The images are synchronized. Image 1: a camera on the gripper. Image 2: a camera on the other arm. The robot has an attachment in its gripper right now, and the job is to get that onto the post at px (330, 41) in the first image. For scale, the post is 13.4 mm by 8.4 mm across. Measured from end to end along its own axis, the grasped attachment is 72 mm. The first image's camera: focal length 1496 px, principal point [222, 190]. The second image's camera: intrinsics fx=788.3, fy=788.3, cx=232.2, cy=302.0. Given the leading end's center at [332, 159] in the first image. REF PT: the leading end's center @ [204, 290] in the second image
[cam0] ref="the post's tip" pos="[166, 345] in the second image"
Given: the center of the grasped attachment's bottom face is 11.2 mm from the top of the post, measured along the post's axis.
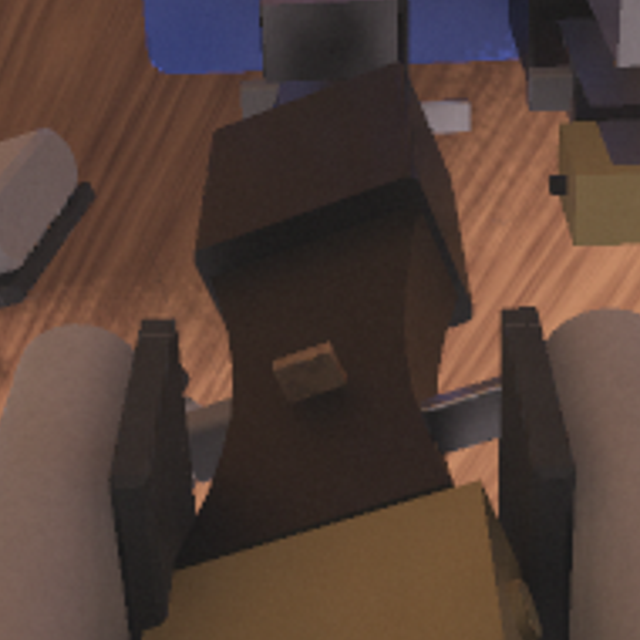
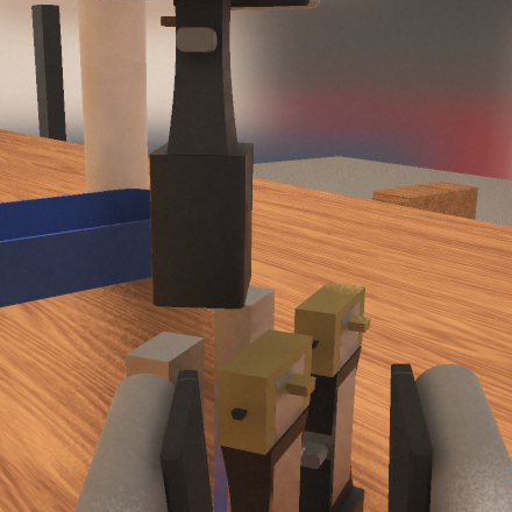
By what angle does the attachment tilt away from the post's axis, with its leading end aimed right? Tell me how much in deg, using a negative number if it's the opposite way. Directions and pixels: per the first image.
0
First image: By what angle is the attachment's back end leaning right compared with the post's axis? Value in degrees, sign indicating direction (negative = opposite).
0
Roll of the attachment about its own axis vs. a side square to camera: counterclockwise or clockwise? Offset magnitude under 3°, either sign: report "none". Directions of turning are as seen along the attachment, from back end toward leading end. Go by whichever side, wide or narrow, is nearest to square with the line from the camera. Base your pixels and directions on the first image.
Counterclockwise
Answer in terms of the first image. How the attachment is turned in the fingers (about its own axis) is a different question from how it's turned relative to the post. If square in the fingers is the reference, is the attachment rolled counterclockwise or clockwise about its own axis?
Counterclockwise
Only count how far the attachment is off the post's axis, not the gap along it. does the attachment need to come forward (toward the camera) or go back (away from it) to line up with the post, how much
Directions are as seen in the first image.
forward, 7.7 mm
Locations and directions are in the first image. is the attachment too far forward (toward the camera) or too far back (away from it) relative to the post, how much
too far back, 7.7 mm
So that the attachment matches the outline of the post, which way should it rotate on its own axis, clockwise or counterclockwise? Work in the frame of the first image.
Clockwise
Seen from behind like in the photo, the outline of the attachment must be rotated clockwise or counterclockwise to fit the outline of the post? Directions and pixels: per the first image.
clockwise
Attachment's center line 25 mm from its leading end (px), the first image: [333, 294]
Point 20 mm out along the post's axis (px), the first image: [331, 124]
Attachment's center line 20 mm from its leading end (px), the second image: [204, 171]
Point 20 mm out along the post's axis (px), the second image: [164, 234]
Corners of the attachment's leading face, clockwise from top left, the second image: [171, 274], [251, 276], [243, 309], [151, 306]
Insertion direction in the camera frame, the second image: [-0.01, 0.96, 0.29]
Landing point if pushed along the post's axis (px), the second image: [204, 352]
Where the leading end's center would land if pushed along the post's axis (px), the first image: [332, 111]
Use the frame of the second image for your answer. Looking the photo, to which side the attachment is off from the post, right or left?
Right
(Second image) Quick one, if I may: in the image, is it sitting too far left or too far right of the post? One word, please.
right
